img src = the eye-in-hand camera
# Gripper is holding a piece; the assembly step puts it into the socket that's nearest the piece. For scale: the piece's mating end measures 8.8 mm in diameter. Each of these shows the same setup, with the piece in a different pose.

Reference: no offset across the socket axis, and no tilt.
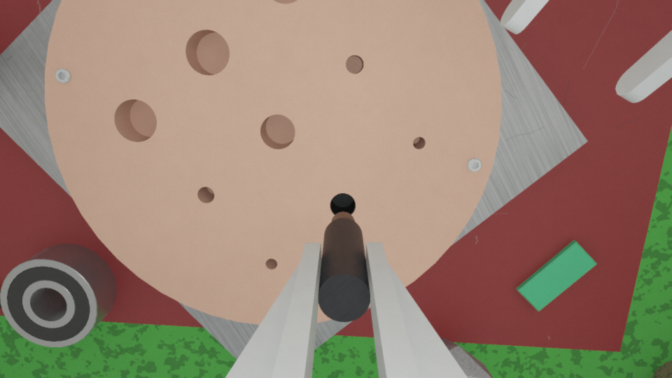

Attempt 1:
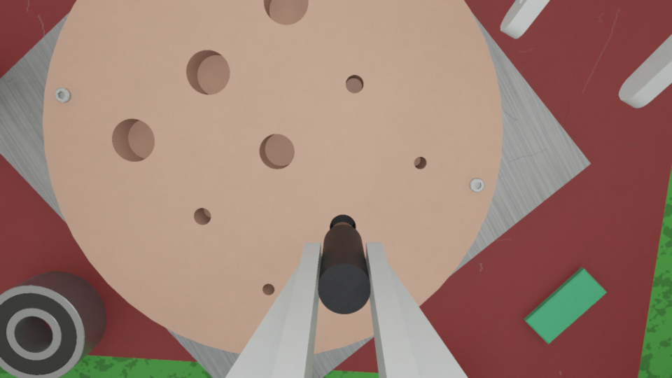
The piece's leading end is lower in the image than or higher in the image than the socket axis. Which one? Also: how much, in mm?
higher, 1 mm
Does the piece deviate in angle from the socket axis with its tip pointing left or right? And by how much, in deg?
0 deg
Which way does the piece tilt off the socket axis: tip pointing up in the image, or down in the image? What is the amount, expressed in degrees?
0 deg
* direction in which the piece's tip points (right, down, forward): [0.01, -0.14, 0.99]

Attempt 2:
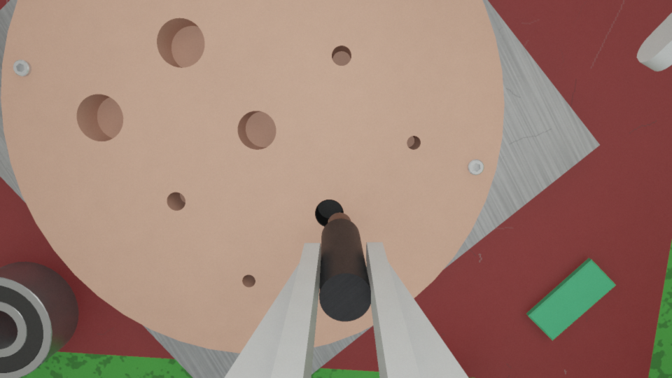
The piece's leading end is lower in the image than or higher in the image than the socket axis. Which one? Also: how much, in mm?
lower, 4 mm
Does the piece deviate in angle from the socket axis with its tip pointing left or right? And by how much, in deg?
left, 2 deg
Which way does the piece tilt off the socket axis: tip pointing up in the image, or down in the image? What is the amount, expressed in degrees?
up, 5 deg
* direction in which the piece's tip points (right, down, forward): [-0.02, -0.24, 0.97]

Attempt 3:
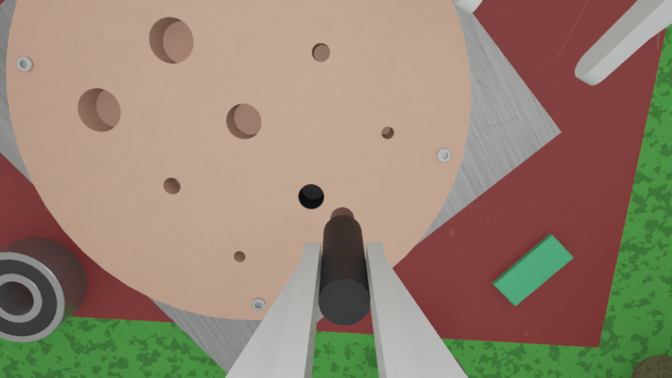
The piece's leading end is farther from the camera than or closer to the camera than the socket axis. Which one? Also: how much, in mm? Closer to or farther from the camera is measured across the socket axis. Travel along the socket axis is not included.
farther, 1 mm
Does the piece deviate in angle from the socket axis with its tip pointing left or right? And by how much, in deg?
left, 1 deg
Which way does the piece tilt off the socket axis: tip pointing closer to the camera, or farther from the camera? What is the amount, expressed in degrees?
closer, 3 deg
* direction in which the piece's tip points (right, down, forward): [0.00, -0.29, 0.96]

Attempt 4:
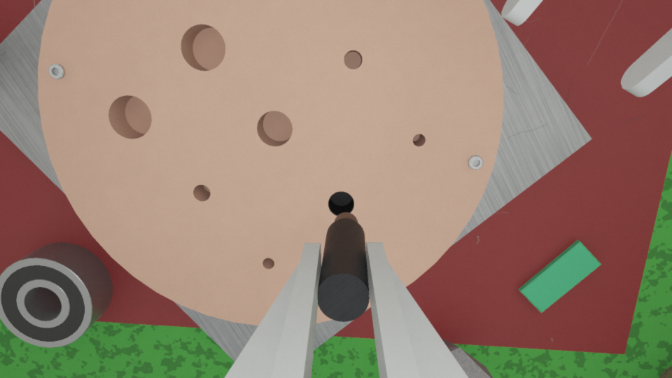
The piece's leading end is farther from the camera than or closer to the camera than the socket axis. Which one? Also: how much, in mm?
farther, 2 mm
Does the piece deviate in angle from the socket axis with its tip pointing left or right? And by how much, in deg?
right, 1 deg
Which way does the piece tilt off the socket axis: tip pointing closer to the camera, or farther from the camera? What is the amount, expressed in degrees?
0 deg
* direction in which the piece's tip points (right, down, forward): [0.03, -0.24, 0.97]

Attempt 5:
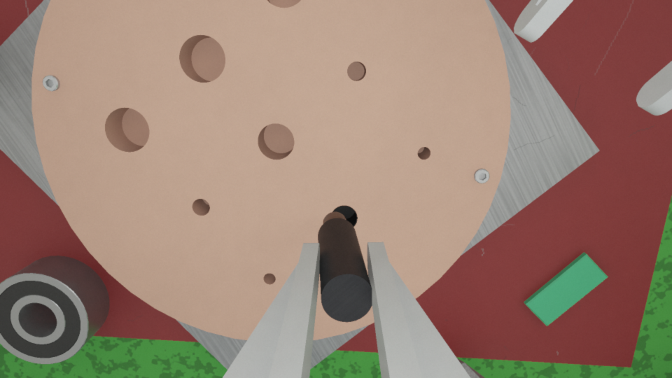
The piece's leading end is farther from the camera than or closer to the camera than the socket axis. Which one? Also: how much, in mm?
closer, 3 mm
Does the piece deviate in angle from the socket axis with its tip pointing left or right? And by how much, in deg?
left, 4 deg
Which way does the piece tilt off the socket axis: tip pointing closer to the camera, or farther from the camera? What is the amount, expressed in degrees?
0 deg
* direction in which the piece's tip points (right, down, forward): [-0.05, -0.24, 0.97]

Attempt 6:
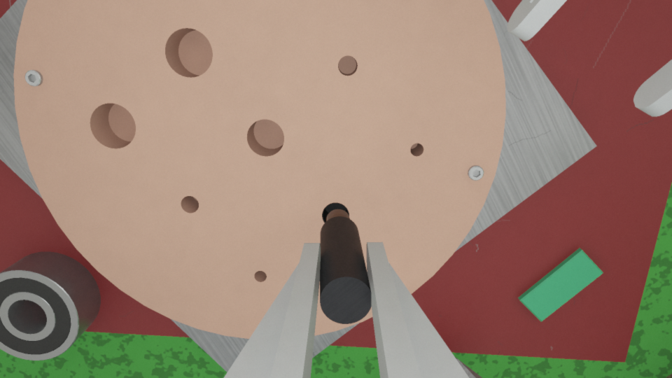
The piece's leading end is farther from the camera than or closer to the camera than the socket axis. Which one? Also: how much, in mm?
closer, 2 mm
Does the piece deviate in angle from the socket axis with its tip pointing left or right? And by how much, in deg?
left, 2 deg
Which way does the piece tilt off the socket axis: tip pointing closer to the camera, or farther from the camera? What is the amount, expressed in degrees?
0 deg
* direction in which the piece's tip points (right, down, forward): [-0.03, -0.27, 0.96]

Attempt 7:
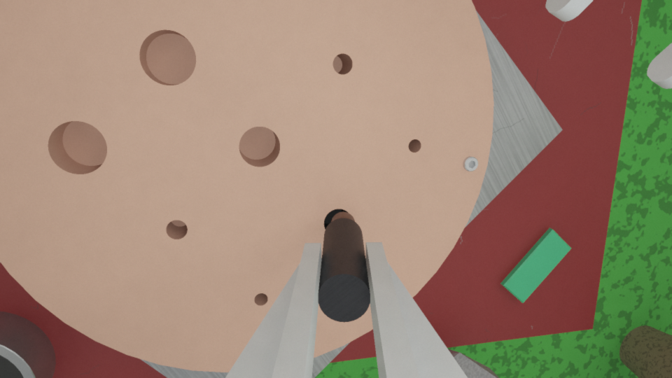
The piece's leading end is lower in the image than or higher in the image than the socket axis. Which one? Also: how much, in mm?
0 mm
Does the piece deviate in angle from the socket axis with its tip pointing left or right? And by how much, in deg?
right, 14 deg
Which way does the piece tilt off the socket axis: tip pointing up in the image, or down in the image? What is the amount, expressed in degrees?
0 deg
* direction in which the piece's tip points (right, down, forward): [0.01, -0.24, 0.97]
